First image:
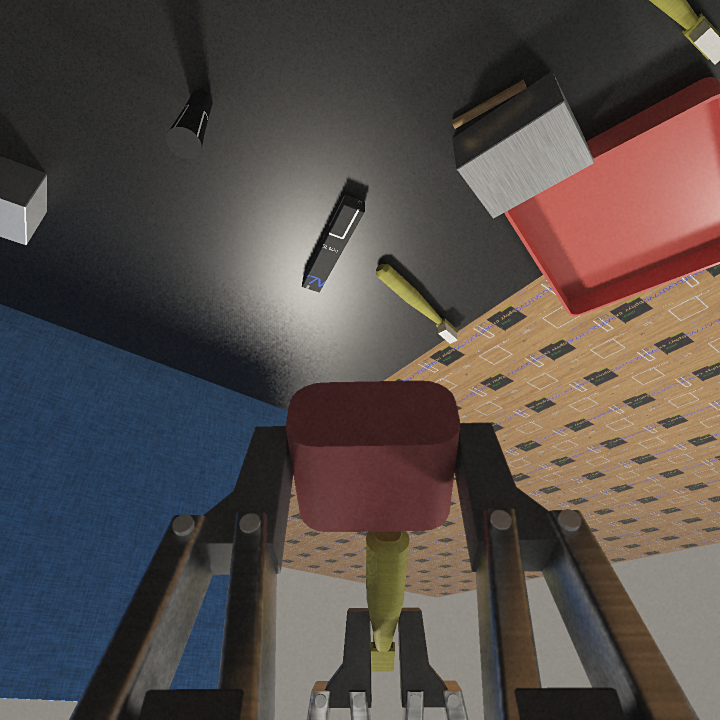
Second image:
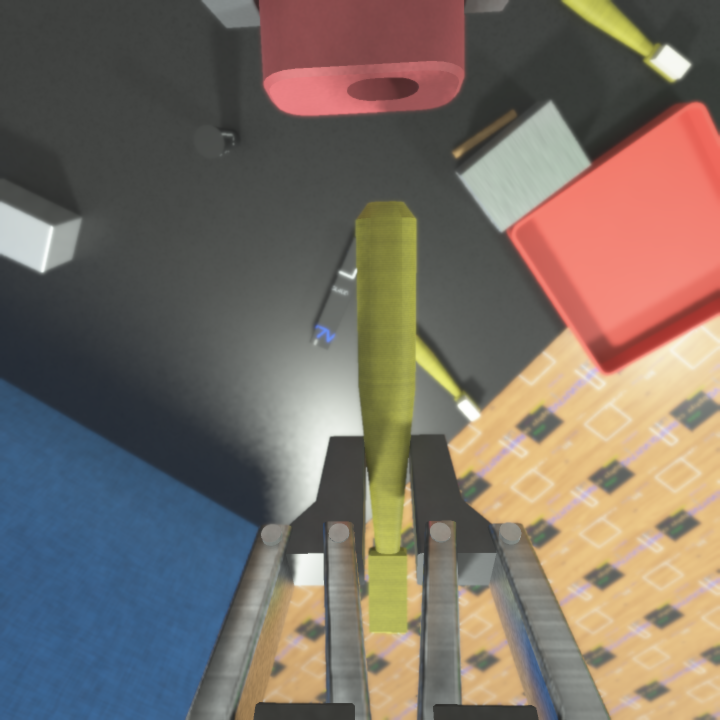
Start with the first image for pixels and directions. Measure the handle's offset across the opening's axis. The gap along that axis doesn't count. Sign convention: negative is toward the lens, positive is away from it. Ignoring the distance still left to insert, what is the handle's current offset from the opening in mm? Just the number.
7
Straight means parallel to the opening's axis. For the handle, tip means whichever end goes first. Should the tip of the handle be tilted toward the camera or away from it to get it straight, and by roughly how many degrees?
Away from the camera, 3°
